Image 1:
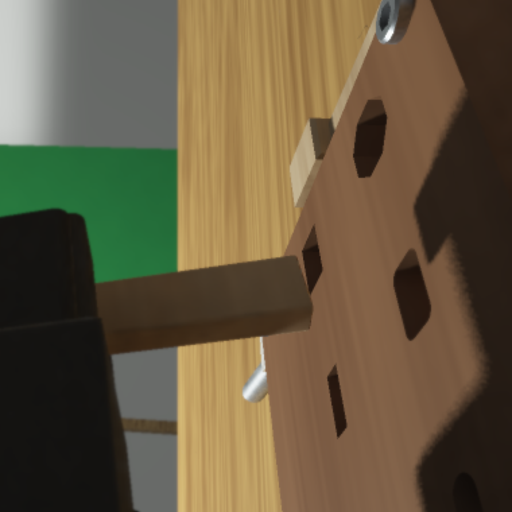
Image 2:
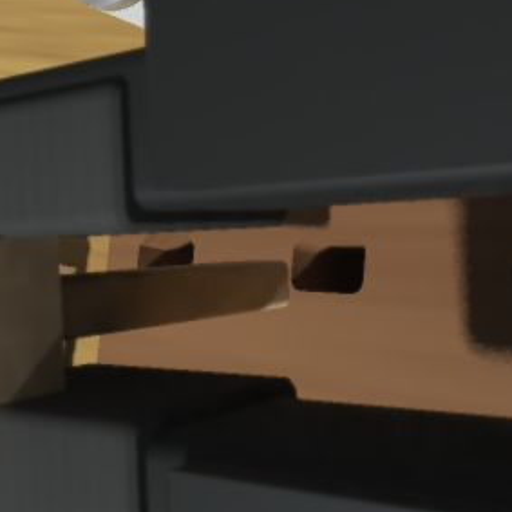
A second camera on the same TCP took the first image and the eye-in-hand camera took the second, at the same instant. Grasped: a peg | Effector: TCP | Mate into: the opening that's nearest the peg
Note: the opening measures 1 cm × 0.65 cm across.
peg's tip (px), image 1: [302, 292]
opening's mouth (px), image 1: [411, 294]
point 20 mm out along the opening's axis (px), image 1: [233, 286]
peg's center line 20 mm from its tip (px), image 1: [138, 314]
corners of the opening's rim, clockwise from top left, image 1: [413, 242], [433, 313], [408, 346], [391, 277]
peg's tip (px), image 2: [255, 283]
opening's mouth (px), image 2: [326, 265]
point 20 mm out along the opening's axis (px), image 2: [222, 243]
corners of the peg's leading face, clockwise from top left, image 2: [221, 261], [288, 259], [290, 306], [223, 305]
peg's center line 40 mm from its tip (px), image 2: [6, 311]
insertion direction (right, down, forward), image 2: [0.76, 0.15, 0.64]
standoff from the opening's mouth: 10.9 mm
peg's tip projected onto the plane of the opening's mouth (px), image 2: [309, 293]
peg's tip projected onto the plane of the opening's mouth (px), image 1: [395, 296]
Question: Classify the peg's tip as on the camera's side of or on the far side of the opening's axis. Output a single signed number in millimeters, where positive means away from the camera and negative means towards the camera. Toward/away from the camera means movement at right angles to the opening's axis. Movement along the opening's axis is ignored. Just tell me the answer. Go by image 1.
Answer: 4.0
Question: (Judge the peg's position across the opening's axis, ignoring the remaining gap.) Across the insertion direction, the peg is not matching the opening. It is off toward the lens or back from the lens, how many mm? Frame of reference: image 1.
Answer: Back from the lens, 4.0 mm.
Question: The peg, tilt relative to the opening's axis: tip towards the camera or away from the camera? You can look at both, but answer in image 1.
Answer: towards
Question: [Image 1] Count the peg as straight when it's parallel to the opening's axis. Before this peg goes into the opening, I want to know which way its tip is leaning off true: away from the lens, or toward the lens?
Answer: Toward the lens
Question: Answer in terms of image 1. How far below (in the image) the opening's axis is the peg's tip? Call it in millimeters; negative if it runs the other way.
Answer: 0.4
